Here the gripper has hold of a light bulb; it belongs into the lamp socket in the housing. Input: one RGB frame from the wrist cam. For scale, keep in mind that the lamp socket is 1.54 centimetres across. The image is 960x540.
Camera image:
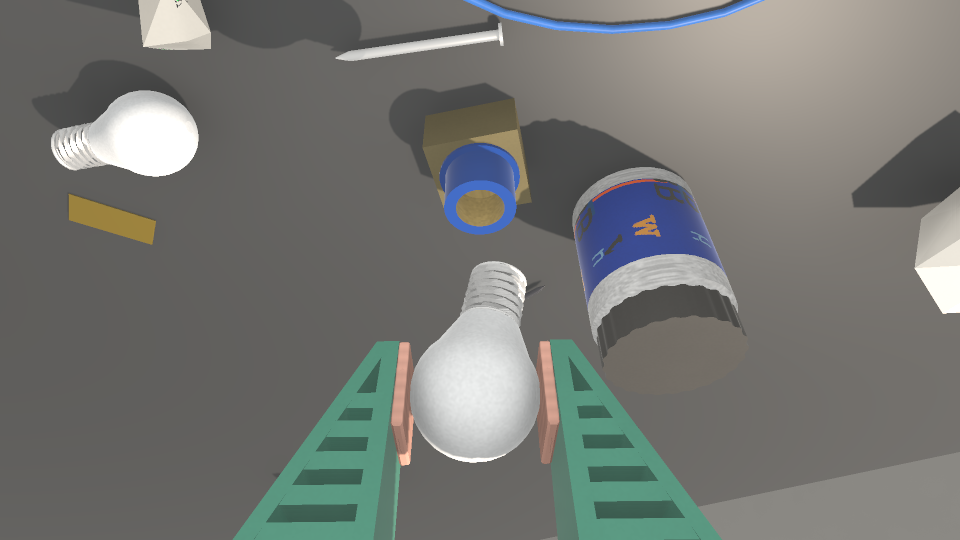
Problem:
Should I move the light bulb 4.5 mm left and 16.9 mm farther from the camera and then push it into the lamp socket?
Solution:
No. Swing the light bulb's rear end 11° right and 4° closer to the camera, pivoting on its leading end. Then make that move, and guide it straight in.
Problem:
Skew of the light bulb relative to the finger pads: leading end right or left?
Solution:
Right
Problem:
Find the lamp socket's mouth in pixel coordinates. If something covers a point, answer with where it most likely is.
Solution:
[480, 208]
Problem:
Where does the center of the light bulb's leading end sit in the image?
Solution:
[498, 278]
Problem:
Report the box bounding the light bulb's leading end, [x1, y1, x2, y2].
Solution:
[471, 260, 526, 294]
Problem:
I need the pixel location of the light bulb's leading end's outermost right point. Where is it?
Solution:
[526, 281]
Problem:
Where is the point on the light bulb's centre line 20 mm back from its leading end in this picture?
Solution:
[484, 350]
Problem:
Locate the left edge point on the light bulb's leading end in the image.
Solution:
[471, 274]
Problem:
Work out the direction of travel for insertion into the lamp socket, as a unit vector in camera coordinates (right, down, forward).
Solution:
[-0.01, -0.73, 0.68]
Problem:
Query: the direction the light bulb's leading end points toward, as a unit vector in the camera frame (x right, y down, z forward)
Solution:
[0.18, -0.77, 0.62]
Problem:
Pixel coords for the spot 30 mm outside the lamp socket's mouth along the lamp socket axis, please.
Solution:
[481, 280]
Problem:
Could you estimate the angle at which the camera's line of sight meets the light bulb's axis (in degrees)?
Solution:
53
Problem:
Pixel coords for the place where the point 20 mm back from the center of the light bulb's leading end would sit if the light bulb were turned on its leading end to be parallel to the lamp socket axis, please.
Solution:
[502, 348]
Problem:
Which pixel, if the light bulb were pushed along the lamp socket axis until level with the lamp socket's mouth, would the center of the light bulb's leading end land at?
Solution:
[493, 164]
